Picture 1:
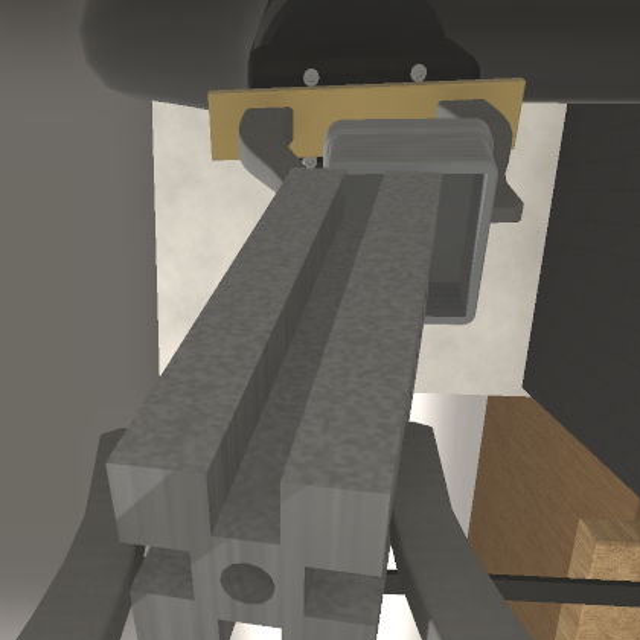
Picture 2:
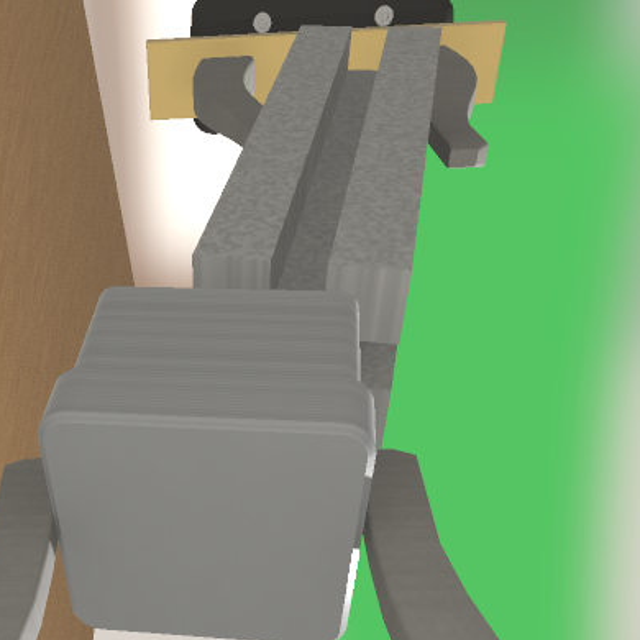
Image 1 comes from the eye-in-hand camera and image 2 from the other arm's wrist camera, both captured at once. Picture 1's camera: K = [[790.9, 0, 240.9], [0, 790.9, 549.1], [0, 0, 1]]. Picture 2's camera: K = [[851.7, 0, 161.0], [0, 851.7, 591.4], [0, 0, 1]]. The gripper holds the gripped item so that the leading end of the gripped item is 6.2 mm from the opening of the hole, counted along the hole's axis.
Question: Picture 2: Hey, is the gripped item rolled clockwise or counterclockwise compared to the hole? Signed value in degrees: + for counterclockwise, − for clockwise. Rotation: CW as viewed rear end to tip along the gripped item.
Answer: -0.1

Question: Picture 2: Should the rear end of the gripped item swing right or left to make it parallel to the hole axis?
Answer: left

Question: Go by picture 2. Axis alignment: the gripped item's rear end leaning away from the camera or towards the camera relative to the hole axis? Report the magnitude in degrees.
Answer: 0.0°

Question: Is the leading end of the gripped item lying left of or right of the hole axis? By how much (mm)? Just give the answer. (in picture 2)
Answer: 9.2 mm right

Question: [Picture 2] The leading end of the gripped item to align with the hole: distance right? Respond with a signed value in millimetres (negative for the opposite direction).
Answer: -9.2

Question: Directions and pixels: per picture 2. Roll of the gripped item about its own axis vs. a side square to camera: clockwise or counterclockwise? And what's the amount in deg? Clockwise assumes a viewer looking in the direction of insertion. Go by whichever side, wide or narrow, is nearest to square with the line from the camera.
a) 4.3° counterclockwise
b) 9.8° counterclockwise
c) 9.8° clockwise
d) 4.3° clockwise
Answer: c

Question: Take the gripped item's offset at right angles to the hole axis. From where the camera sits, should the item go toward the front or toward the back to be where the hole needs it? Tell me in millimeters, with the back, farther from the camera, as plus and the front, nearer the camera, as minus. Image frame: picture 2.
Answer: +3.6 mm

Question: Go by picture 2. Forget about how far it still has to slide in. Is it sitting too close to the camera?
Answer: Yes
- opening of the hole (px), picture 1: [403, 249]
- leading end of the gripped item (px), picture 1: [361, 245]
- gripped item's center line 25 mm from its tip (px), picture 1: [345, 293]
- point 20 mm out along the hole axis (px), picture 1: [406, 285]
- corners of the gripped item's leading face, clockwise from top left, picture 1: [292, 167], [442, 172], [424, 316], [291, 307]
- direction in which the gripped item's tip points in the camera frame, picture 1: [0.23, -0.65, 0.73]
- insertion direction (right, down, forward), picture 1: [0.12, -0.65, 0.75]
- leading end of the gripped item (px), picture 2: [292, 358]
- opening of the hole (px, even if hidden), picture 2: [226, 397]
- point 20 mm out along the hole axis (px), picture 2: [237, 324]
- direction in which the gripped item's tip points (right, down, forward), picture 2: [-0.25, 0.73, -0.64]
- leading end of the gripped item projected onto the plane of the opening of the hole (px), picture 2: [290, 382]
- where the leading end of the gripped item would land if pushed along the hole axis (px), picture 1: [361, 234]

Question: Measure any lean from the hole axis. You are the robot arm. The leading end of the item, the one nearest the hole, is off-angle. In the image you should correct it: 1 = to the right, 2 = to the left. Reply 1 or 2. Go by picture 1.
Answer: 2
